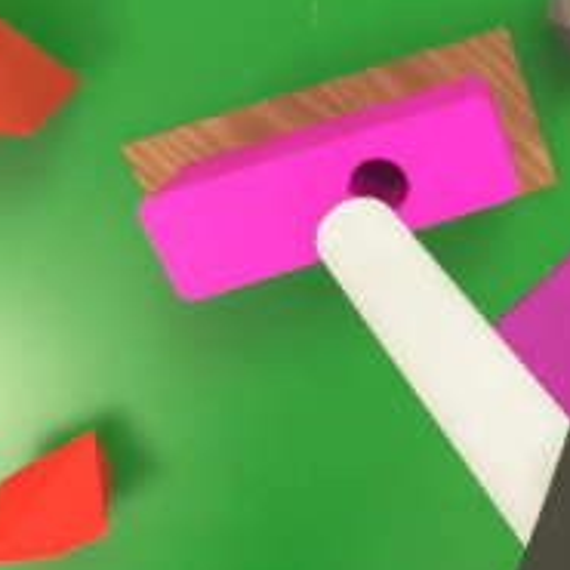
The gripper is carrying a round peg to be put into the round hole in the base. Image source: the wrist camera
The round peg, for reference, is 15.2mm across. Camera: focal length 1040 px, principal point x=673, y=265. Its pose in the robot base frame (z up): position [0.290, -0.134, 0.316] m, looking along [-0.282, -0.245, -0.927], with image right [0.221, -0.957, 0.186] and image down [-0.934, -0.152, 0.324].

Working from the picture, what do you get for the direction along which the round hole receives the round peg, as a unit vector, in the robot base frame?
[0.00, 0.00, -1.00]

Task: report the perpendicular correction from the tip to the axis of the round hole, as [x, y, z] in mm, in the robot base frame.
[-13.8, -0.1, 0.0]

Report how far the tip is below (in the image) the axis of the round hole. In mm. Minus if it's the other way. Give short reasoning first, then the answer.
Tip at x=354, y=230, round hole at x=379, y=186
Gap along the axis ≈ 83.9 mm
Pushed straight in, it lands at x=386, y=135
Its miss has a component of 50.5 px toward the top of the picture
Scale that way ≈ 3.75 px/mm
Offset = 50.5 / 3.75 = 13.5 mm
Final answer: -13.5

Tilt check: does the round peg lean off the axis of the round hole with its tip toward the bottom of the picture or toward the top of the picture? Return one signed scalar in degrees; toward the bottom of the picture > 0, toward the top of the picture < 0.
-14

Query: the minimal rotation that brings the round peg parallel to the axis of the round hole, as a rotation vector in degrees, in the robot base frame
[-27, 9, 0]

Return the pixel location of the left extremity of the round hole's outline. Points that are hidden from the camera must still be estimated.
x=348, y=188

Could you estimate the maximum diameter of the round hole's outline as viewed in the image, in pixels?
61

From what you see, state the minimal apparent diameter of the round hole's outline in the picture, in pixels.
56

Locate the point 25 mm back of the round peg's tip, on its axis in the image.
x=408, y=300

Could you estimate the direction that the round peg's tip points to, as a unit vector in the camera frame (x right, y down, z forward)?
[-0.57, -0.49, 0.66]

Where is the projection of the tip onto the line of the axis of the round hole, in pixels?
x=345, y=299

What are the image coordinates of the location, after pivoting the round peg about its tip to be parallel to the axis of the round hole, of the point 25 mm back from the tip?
x=339, y=275

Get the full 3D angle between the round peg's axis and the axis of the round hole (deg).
29

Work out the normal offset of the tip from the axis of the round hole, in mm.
13.8
